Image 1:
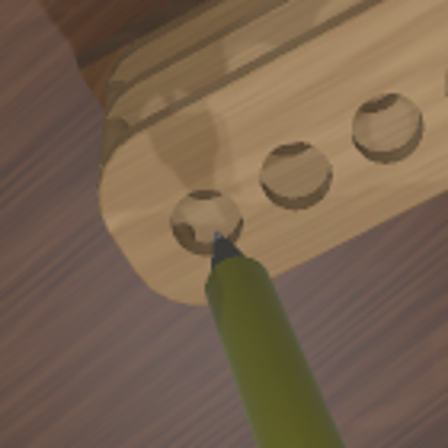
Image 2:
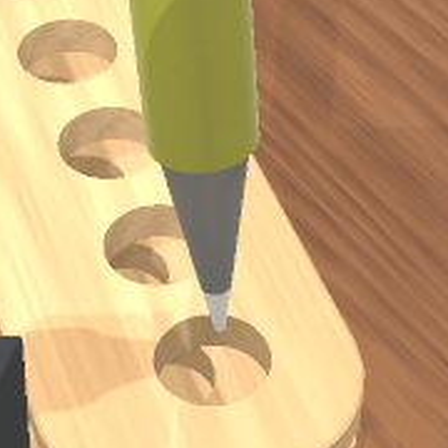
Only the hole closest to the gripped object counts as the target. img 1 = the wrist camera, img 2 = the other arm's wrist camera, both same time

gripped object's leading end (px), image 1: (217, 233)
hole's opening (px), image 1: (206, 223)
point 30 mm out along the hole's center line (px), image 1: (211, 304)
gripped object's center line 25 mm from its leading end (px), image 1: (239, 289)
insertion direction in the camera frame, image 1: [-0.11, -0.56, 0.82]
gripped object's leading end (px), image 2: (219, 328)
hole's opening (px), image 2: (212, 359)
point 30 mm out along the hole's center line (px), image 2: (210, 150)
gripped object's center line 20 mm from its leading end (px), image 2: (206, 175)
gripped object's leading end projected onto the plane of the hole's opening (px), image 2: (220, 347)
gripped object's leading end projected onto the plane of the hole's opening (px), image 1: (216, 226)

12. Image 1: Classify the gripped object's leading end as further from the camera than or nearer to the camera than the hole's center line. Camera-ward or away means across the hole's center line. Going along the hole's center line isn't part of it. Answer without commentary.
further

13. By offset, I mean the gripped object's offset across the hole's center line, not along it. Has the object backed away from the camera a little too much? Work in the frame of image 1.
Yes

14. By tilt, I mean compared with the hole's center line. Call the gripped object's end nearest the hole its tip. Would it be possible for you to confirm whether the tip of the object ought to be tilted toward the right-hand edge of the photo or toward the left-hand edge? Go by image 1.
It ought to be tilted toward the right-hand edge.

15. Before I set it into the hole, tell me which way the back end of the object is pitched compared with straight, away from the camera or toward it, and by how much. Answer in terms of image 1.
Toward the camera by 4°

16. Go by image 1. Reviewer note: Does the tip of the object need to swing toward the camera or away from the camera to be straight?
The tip needs to swing 4° toward the camera.

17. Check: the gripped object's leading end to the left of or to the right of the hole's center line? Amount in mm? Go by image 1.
1.6 mm right

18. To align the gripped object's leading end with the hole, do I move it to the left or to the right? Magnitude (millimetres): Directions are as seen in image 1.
1.6 mm left

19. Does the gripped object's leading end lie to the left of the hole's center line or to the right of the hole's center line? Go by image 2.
right

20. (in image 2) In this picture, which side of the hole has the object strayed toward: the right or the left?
It has strayed toward the right.

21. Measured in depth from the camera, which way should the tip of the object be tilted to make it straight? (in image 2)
Away from the camera

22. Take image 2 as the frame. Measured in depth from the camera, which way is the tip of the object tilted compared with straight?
Toward the camera
